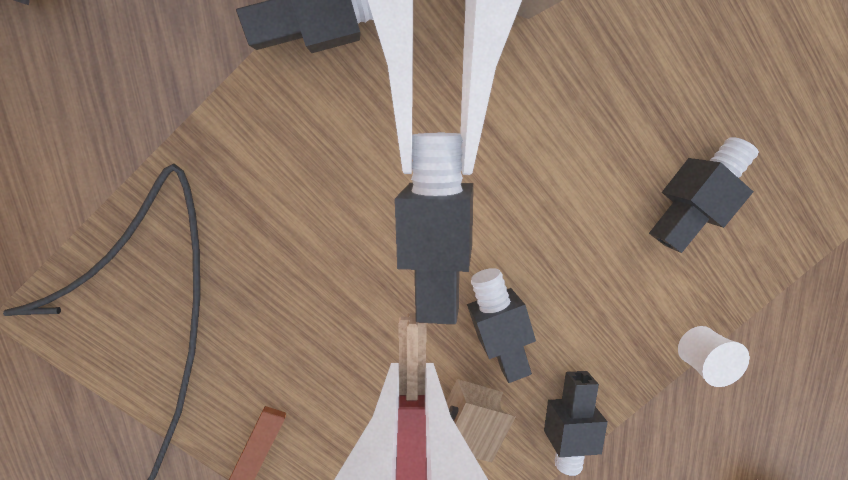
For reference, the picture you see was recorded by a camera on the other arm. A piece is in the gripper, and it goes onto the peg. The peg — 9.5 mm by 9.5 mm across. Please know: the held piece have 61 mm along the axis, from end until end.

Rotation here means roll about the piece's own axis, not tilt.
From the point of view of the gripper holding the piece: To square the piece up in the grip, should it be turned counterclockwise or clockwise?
Counterclockwise
